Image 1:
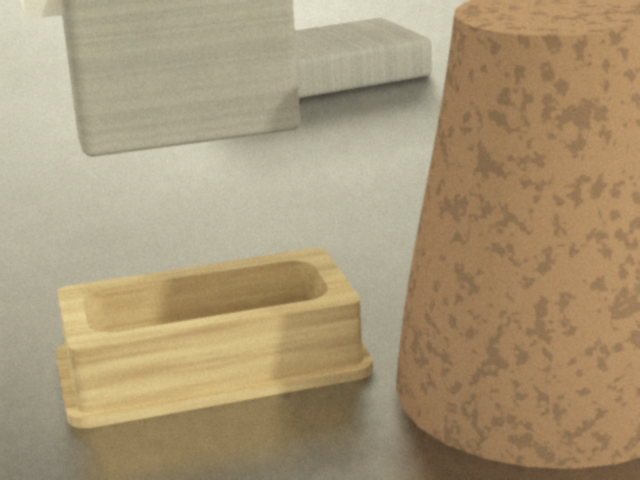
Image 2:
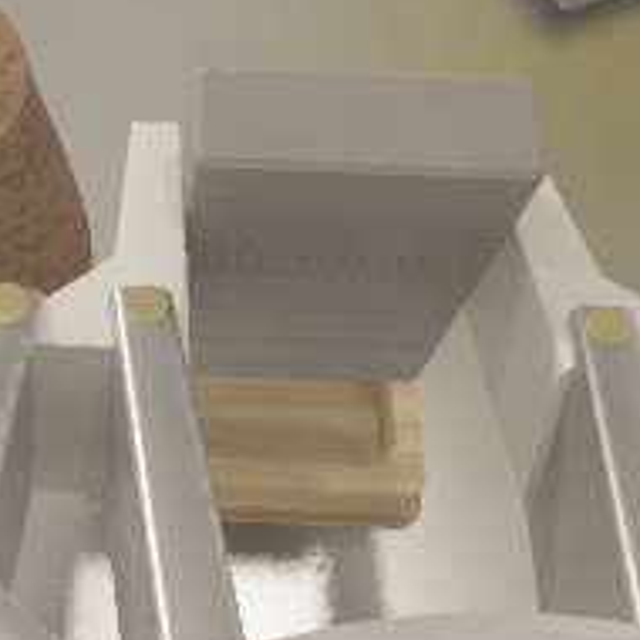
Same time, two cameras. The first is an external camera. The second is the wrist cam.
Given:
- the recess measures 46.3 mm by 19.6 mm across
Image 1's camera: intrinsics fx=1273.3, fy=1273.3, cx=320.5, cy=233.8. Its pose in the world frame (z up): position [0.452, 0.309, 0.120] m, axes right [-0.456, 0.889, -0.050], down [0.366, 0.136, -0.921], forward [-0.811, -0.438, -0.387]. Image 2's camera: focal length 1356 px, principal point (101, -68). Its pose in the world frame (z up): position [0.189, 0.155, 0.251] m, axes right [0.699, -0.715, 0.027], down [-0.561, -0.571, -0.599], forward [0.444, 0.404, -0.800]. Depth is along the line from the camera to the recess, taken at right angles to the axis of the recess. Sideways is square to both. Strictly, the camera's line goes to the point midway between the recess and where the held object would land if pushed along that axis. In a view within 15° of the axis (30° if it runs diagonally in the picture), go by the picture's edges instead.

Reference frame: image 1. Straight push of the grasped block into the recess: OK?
Yes. It's lined up and straight, so slide it straight in.
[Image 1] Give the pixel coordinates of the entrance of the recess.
(205, 294)
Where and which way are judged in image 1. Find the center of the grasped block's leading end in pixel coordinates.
(189, 134)
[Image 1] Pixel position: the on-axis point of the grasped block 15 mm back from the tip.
(181, 54)
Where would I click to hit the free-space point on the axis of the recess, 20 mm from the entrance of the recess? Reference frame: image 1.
(196, 198)
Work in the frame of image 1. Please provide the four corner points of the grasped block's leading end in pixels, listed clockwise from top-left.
(81, 138), (282, 112), (298, 129), (88, 157)
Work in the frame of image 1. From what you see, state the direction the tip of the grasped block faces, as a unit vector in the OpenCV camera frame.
[0.05, 0.92, 0.39]
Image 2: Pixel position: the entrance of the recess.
(260, 401)
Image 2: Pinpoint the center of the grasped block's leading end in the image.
(287, 336)
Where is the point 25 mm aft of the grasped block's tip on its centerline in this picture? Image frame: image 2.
(311, 271)
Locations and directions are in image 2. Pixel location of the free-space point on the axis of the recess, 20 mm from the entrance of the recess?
(275, 362)
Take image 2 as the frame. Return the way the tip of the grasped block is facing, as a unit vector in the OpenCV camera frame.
[-0.03, 0.60, 0.80]
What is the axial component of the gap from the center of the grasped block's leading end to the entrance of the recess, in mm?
33
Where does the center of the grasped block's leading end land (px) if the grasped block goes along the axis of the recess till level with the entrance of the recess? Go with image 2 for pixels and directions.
(261, 404)
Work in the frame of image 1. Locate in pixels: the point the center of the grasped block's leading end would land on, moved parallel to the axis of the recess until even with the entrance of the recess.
(204, 293)
